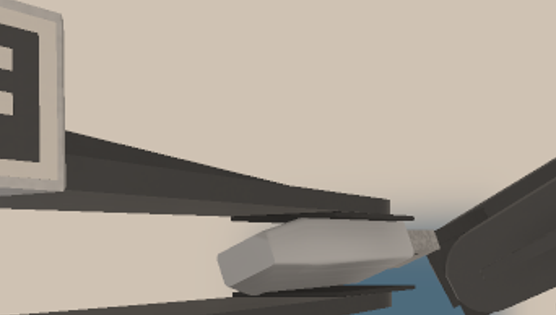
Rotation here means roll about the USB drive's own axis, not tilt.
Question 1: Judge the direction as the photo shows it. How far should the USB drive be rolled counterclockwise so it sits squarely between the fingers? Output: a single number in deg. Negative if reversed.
-20
